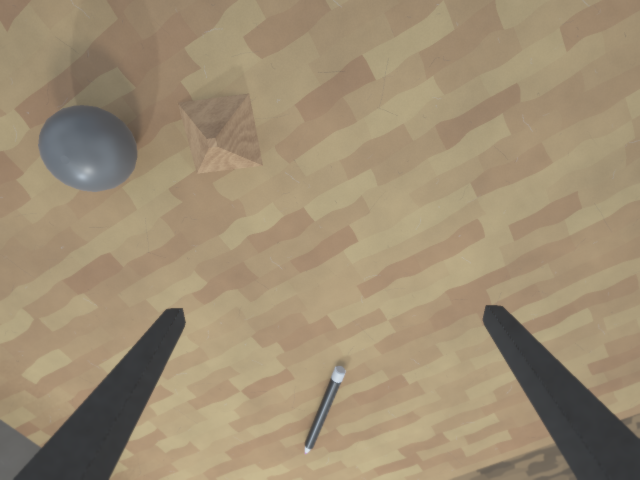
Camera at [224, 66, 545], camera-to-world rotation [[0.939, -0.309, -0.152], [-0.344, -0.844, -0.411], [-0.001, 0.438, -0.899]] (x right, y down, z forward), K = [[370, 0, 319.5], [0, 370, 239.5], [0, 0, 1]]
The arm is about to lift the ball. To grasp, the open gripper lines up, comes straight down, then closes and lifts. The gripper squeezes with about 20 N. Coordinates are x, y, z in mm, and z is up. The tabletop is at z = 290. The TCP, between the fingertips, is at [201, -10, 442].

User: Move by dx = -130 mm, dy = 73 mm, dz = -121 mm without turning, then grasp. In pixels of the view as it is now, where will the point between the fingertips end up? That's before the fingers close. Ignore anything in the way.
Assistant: [87, 160]

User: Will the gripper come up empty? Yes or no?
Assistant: No
